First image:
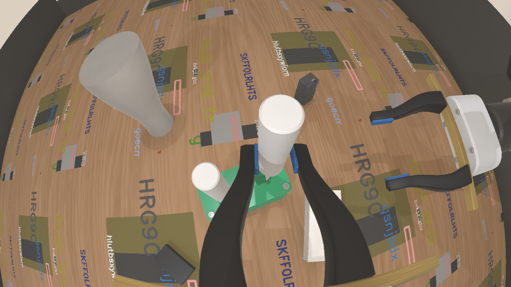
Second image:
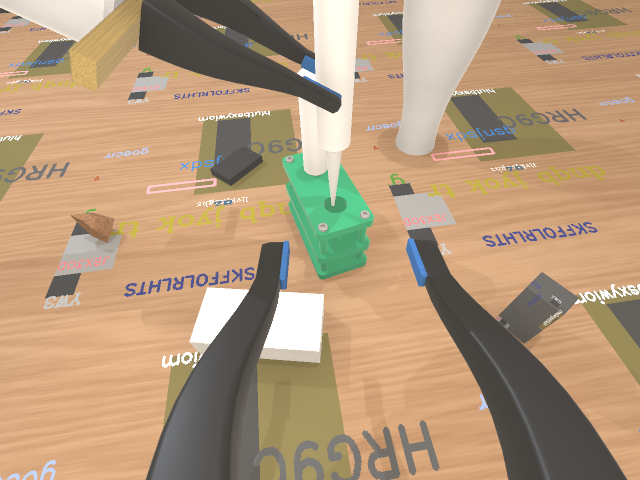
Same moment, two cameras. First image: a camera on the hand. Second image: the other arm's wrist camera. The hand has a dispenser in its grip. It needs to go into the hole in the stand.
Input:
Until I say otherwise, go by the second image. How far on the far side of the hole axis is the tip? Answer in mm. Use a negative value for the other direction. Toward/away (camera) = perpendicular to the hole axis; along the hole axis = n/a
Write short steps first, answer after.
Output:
The second image: tip at [332, 204], hole at [335, 204]
The first image: tip at [266, 179], hole at [263, 178]
Let g be the gap along the axis, d the offset away from the second image's camera, and s the offset to the right in the second image
s ≈ -1.7 mm
In the second image it looks -0.5 mm out along the axis: 0.69 g + 0.72 d = -0.5
In the first image it looks 3.6 mm across the axis (right is positive): -0.99 d - 0.14 s = 3.6
Solving: g = 2.8 mm, d = -3.4 mm
So: -3.4
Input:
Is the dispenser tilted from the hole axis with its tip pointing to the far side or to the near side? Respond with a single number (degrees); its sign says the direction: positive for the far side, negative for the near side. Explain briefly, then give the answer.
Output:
If it were straight, the dispenser would be seen about 44° from end-on
It's seen about 44° from end-on
Its top leans 44 - 44 = 0°
So: 0
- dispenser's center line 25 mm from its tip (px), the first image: [268, 172]
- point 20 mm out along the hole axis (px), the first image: [263, 172]
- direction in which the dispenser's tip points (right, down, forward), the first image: [0.00, 0.38, 0.93]
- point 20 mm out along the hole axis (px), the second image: [336, 182]
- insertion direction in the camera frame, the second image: [0.02, 0.61, 0.79]
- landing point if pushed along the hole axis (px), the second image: [332, 207]
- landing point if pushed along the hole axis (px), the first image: [266, 179]
